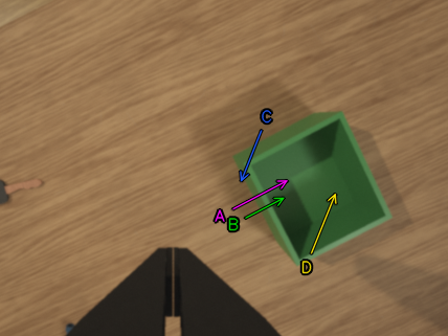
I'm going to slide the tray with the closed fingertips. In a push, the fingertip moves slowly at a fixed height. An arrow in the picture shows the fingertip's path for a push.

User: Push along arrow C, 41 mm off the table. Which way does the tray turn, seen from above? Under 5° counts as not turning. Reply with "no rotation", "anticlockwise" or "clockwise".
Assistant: anticlockwise

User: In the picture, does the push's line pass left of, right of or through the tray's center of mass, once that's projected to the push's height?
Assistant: Left of it

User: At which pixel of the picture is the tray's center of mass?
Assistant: (303, 183)

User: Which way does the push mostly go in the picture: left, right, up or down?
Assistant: down

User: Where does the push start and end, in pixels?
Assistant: From (261, 130) to (241, 180)
